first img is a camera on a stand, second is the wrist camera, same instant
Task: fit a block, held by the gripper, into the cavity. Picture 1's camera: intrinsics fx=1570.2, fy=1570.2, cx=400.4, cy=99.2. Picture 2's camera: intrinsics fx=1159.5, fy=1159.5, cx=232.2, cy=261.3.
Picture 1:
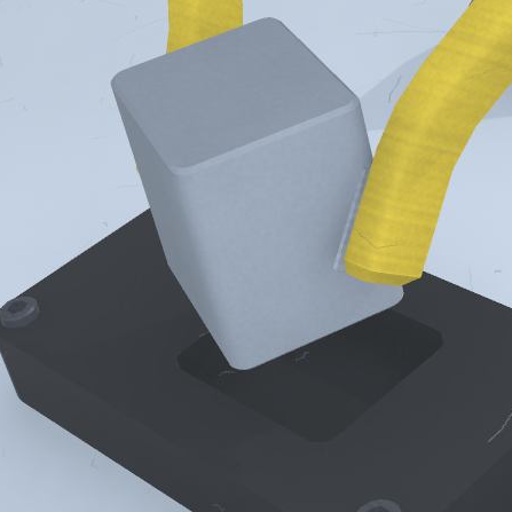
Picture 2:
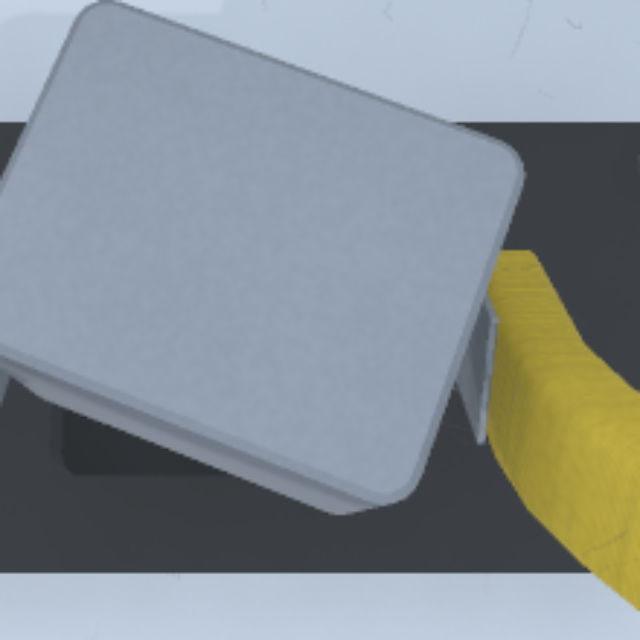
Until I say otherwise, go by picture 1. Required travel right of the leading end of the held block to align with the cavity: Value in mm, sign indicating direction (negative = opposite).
1.0
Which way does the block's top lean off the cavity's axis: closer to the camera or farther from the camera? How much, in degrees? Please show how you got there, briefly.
Lower end at [282, 280]
30 mm back along its center line: [236, 115]
If it were straight, that would be at [236, 115]
The difference has a component of 0.0 px farther from the camera
At about 3.34 px/mm, that's 0.0 / 3.34 = 0.0 mm
Its top leans asin(0.0 / 30) = 0° that way
=> 0 degrees
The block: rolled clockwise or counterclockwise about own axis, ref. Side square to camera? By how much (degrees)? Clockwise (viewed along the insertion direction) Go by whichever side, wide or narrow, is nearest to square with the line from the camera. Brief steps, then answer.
Across its lower end, its midline runs from [203, 314] to [358, 247]
Square to the camera, that would run from [199, 304] to [364, 257]
So it's rolled about 12° counterclockwise
=> Counterclockwise, 12 degrees
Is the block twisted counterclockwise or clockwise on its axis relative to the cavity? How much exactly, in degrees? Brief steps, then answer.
Across its lower end, its midline runs from [203, 314] to [358, 247]
Matched to the cavity, that would run from [218, 328] to [341, 235]
So it's rolled about 21° clockwise
=> Clockwise, 21 degrees
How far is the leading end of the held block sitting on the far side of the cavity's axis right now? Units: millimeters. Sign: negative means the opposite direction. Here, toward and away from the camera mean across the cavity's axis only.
1.9
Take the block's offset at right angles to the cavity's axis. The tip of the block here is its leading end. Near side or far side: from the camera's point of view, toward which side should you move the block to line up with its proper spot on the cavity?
Near side
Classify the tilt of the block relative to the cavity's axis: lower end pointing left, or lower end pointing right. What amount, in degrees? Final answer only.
0 degrees
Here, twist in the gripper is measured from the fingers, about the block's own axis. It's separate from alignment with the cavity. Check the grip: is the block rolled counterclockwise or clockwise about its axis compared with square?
Clockwise
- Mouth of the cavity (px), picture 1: [308, 349]
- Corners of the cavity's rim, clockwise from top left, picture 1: [167, 362], [296, 266], [452, 337], [322, 448]
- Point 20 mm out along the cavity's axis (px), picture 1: [280, 247]
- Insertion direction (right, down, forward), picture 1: [0.18, 0.85, 0.50]
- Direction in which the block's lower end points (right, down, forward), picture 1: [0.18, 0.85, 0.50]
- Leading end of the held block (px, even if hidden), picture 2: [237, 325]
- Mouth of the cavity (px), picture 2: [217, 344]
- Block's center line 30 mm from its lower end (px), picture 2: [238, 253]
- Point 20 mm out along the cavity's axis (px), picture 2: [214, 309]
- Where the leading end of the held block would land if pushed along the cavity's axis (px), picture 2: [236, 346]
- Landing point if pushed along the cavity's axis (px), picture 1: [299, 344]
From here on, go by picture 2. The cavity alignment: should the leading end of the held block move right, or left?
Left
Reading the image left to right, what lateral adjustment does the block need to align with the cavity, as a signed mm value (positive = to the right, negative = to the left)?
-2.2 mm
